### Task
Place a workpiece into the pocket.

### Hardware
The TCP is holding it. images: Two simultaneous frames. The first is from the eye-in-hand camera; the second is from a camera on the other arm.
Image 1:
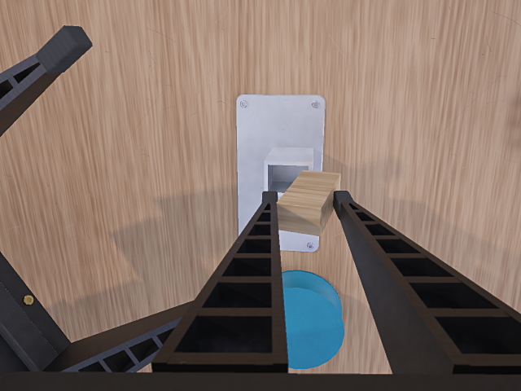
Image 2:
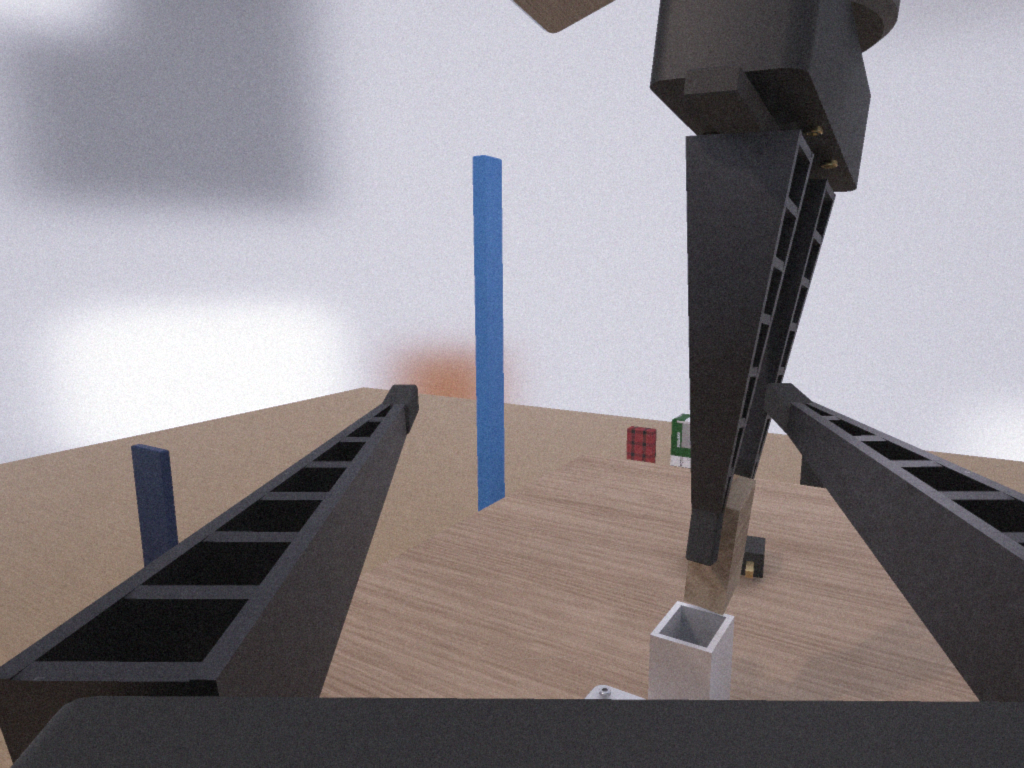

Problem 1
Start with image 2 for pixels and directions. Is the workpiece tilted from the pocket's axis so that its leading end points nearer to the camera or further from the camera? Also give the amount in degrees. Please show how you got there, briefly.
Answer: If it were straight, the workpiece would be seen about 64° from end-on
It's seen about 49° from end-on
Its rear end leans 64 - 49 = 15° nearer to the camera, so its leading end points further from the camera
Final answer: 15 deg further
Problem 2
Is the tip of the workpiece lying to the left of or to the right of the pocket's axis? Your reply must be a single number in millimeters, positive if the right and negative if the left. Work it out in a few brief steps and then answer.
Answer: Leading end at (711, 590), pocket at (693, 625)
Gap along the axis ≈ 4.3 mm
Pushed straight in, it lands at (711, 602)
Its miss has a component of 17.0 px to the right
Scale that way ≈ 3.23 px/mm
Offset = 17.0 / 3.23 = 5.3 mm
Final answer: 5.3
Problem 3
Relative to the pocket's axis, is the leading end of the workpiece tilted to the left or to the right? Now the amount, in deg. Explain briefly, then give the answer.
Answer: Leading end at (711, 590)
10 mm back along its center line: (715, 567)
If it were straight, that would be at (713, 562)
The difference has a component of 2.1 px to the right
At about 3.19 px/mm, that's 2.1 / 3.19 = 0.7 mm
Its rear end leans asin(0.7 / 10) = 4° that way, so its leading end points to the left
Final answer: 4 deg left
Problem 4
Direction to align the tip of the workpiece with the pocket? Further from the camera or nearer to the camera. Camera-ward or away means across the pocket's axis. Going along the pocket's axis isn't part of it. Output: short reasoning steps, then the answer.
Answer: Image 2: leading end at (711, 590), pocket at (693, 625)
Image 1: leading end at (321, 183), pocket at (287, 179)
Let g be the gap along the axis, d the offset away from image 2's camera, and s the offset to the right in image 2
s ≈ 5.3 mm
In image 2 it looks 11.6 mm out along the axis: 0.88 g + 0.48 d - 0.01 s = 11.6
In image 1 it looks 16.9 mm across the axis (right is positive): 0.85 d + 0.52 s = 16.9
Solving: g = 4.2 mm, d = 16.6 mm
Final answer: Nearer
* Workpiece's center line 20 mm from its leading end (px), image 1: (311, 199)
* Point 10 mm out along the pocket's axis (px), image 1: (286, 184)
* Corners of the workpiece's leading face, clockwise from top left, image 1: (303, 169), (340, 173), (339, 197), (303, 193)
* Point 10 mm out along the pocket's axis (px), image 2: (694, 595)
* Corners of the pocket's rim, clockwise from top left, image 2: (681, 605), (726, 617), (706, 647), (658, 633)
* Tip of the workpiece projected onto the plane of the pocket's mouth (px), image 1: (321, 181)
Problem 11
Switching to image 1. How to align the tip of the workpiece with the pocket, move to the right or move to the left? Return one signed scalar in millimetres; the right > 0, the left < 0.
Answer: -17.4
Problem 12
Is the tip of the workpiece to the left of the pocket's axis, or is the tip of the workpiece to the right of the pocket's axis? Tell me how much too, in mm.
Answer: 17.4 mm right
